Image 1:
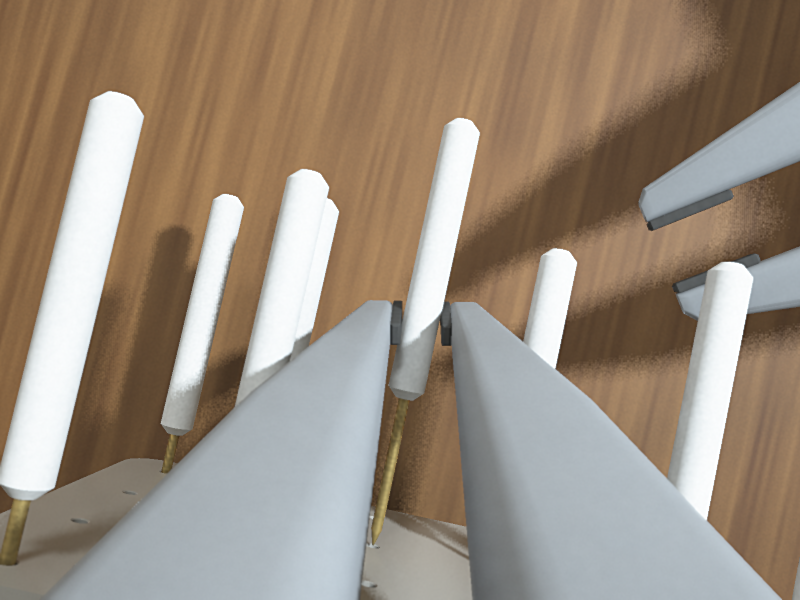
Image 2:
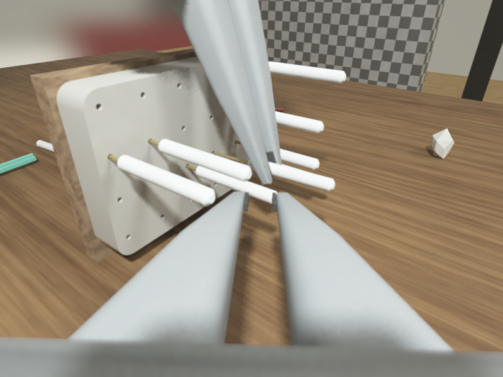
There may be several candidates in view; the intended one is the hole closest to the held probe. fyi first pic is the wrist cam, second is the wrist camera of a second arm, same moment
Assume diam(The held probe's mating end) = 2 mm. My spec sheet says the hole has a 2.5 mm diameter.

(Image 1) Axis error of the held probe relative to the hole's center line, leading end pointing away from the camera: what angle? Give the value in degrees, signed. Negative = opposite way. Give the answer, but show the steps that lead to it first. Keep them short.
If it were straight, the held probe would be seen about 76° from end-on
It's seen about 74° from end-on
Its tail end leans 76 - 74 = 2° closer to the camera, so its leading end points farther from the camera
Answer: 2
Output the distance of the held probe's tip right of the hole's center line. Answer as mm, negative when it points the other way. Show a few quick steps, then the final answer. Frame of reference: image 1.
Leading end at [373, 545], hole at [372, 545]
Gap along the axis ≈ 0.2 mm
Pushed straight in, it lands at [372, 546]
Its miss has a component of 0.4 px right
Scale that way ≈ 5.44 px/mm
Offset = 0.4 / 5.44 = 0.1 mm
Answer: 0.1
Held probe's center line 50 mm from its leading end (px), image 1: [429, 279]
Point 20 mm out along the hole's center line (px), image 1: [395, 438]
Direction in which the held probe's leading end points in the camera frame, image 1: [-0.21, 0.98, -0.02]
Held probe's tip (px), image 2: [213, 153]
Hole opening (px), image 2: [213, 152]
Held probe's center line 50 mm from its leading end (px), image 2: [282, 171]
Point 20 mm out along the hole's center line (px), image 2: [238, 161]
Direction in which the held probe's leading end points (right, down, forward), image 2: [-0.81, -0.27, 0.52]
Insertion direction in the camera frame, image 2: [-0.81, -0.30, 0.50]
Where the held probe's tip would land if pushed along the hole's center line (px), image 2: [213, 152]
